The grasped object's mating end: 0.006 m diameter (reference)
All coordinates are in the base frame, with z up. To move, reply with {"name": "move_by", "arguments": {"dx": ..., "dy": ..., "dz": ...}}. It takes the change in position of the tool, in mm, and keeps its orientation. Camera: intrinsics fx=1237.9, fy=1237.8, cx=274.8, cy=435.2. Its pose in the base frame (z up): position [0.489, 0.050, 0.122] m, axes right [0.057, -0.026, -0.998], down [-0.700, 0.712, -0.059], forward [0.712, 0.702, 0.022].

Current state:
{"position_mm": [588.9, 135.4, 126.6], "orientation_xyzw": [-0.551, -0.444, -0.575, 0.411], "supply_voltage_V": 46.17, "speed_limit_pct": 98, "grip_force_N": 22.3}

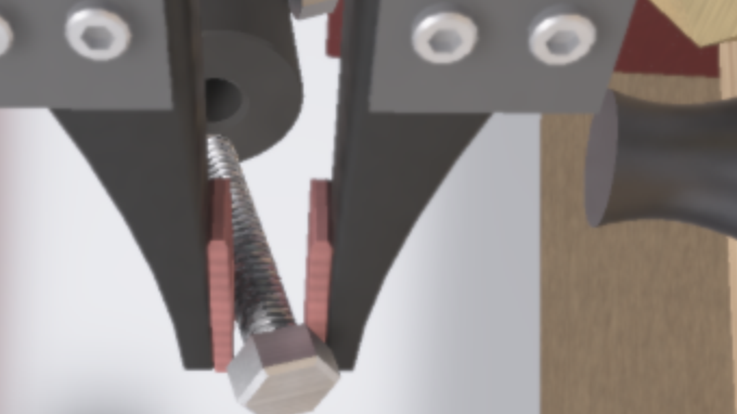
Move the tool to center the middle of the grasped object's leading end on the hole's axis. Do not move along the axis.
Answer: {"name": "move_by", "arguments": {"dx": 0.5, "dy": 1.1, "dz": -1.3}}
